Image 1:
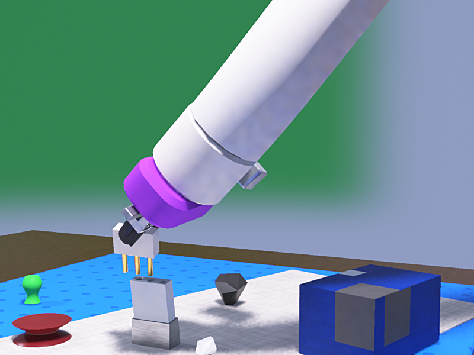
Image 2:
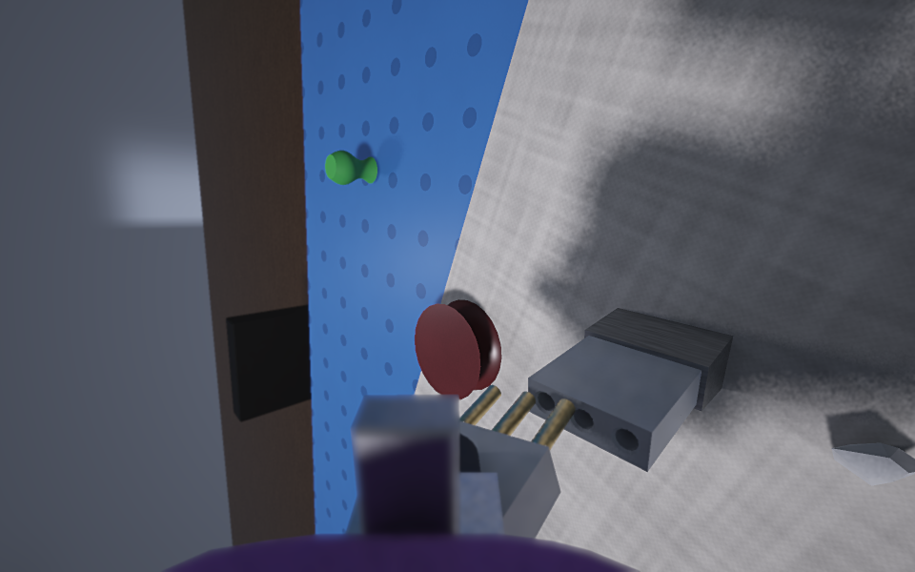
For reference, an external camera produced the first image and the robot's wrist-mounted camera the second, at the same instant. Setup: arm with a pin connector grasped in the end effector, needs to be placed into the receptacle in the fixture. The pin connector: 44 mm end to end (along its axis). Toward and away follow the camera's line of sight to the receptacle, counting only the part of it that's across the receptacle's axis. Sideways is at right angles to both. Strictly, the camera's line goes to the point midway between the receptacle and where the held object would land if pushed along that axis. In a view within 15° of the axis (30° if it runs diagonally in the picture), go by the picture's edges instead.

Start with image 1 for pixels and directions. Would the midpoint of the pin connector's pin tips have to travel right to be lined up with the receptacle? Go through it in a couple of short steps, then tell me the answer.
Tip at [137, 273], receptacle at [150, 280]
Gap along the axis ≈ 4.1 mm
Pushed straight in, it lands at [138, 277]
Its miss has a component of 12.2 px left
Scale that way ≈ 1.15 px/mm
Offset = 12.2 / 1.15 = 10.6 mm
Answer: yes
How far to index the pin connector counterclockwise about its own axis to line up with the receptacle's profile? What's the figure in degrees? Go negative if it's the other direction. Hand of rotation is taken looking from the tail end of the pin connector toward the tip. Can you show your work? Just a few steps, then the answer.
Across its tip, its midline runs from [123, 271] to [152, 275]
Matched to the receptacle, that would run from [124, 269] to [151, 276]
So it's rolled about 10° counterclockwise
Answer: -10
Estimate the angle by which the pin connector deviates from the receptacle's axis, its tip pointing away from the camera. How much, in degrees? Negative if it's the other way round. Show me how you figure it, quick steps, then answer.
If it were straight, the pin connector would be seen about 71° from end-on
It's seen about 60° from end-on
Its tail end leans 71 - 60 = 11° closer to the camera, so its tip points farther from the camera
Answer: +11
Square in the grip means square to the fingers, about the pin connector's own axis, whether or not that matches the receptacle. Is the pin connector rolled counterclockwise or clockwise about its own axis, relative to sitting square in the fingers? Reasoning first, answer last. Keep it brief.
Across its tip, its midline runs from [123, 271] to [152, 275]
Square in the fingers, that would run from [124, 269] to [151, 276]
So it's rolled about 11° counterclockwise
Answer: counterclockwise
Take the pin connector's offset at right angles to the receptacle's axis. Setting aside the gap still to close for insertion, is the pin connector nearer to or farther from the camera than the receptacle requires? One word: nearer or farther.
farther
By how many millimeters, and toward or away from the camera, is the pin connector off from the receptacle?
10.5 mm away from the camera.
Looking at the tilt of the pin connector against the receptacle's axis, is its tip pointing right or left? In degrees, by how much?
2 degrees left
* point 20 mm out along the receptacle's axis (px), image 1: [148, 258]
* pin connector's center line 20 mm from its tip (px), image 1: [136, 253]
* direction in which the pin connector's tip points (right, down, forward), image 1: [0.00, 0.93, 0.38]
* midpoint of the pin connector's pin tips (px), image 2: [528, 398]
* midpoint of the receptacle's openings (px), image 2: [581, 420]
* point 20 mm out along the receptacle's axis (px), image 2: [538, 461]
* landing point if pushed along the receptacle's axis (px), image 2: [536, 392]
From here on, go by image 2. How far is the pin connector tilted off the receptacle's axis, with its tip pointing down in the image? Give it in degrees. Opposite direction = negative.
-11
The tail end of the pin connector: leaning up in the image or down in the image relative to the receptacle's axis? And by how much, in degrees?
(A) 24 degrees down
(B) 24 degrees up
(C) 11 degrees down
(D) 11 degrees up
C
